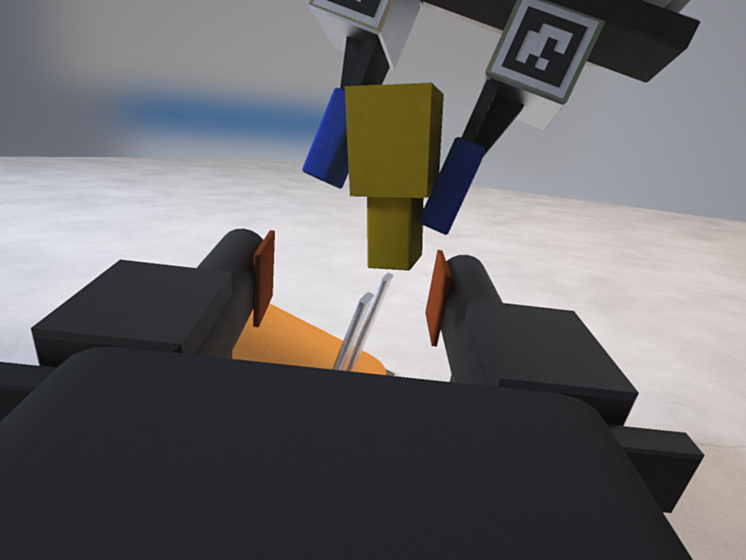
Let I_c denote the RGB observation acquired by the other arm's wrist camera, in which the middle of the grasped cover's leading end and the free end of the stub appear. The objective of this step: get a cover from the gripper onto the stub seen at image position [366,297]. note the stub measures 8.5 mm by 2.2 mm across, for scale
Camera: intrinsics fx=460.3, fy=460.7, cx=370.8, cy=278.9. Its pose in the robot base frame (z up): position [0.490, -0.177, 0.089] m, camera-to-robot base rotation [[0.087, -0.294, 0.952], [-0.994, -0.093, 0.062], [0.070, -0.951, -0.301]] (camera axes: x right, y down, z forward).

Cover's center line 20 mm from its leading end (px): (397, 174)
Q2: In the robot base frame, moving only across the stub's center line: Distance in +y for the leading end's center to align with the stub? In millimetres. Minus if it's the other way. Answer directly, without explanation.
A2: 3
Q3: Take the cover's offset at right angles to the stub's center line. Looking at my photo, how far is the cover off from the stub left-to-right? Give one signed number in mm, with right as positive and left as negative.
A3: +3 mm
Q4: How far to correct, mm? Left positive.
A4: 3 mm
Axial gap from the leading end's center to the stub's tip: 16 mm
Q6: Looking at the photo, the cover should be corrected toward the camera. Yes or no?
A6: No
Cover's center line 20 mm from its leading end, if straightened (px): (429, 181)
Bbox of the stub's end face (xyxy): [359, 292, 374, 303]
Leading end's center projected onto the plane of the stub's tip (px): (372, 318)
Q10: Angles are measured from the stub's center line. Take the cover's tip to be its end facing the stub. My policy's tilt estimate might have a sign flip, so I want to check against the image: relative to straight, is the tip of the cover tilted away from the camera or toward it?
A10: The tip is tilted toward the camera.
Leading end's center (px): (396, 261)
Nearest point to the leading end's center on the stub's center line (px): (388, 244)
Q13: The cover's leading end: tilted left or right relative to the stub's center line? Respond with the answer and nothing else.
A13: Right
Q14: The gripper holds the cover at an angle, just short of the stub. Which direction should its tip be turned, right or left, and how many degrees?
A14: Left, 21 degrees
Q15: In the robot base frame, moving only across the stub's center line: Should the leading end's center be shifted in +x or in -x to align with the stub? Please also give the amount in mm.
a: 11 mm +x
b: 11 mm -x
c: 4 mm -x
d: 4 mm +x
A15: a
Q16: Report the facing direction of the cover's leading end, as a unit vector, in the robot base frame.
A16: [-0.03, -0.08, -1.00]
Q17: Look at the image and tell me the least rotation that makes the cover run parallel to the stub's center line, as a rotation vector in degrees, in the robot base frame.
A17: [21, -5, 0]
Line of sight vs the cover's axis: 77°
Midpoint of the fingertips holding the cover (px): (376, 204)
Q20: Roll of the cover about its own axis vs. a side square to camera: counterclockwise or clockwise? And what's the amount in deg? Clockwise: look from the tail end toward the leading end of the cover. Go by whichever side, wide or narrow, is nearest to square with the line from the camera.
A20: 12° clockwise
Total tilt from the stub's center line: 22°
